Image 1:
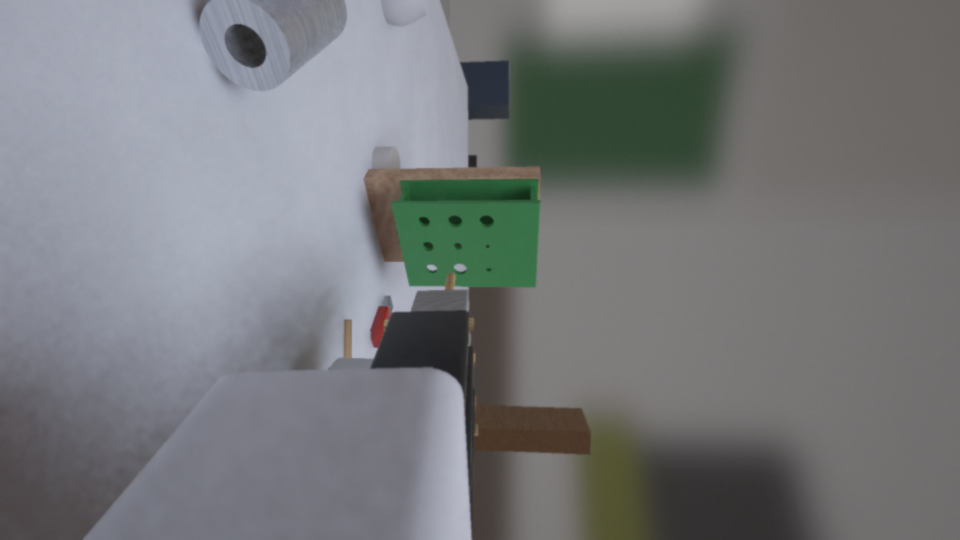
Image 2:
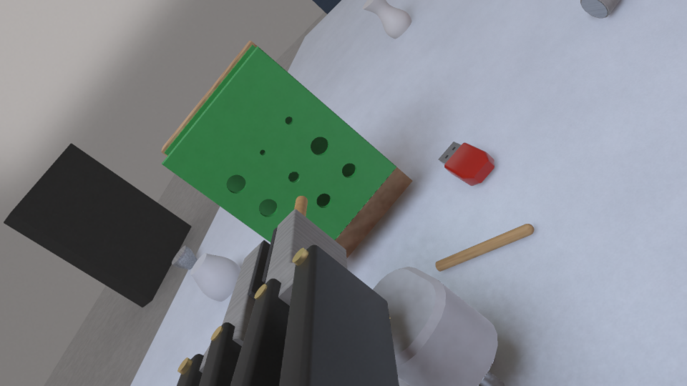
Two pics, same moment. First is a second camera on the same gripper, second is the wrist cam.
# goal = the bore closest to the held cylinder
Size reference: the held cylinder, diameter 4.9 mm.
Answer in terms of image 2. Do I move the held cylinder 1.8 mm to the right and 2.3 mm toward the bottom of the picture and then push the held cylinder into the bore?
No. That move goes the wrong way. Tilt the held cylinder's back end 14° to the right and 9° toward the top of the picture, pivoting on its tip. Shift the held cylinder 1.8 mm to the right and 2.3 mm toward the top of the picture. Then guide it straight in.
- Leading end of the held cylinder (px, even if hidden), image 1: (451, 276)
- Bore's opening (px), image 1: (457, 246)
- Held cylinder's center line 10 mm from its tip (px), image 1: (450, 284)
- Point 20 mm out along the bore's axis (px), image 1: (454, 267)
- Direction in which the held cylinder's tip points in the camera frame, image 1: [0.00, -0.42, 0.91]
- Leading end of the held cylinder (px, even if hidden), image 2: (301, 200)
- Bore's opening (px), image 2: (294, 177)
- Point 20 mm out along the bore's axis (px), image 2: (301, 188)
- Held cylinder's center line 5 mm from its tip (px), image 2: (301, 206)
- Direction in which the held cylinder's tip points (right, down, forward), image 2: [0.00, -0.42, 0.91]
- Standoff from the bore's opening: 30.6 mm
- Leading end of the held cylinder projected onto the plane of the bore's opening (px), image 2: (290, 182)
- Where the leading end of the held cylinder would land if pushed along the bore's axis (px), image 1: (456, 242)
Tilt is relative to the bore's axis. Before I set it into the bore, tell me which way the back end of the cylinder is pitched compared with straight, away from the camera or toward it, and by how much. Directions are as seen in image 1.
Toward the camera by 17°
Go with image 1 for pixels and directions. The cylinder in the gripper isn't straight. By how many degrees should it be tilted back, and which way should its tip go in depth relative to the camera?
17°, tip toward the camera
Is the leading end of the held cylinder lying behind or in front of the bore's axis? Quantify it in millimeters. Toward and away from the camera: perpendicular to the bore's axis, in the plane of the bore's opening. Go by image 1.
In front, 2.8 mm
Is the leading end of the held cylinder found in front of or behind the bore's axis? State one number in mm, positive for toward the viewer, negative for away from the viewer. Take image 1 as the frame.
2.8
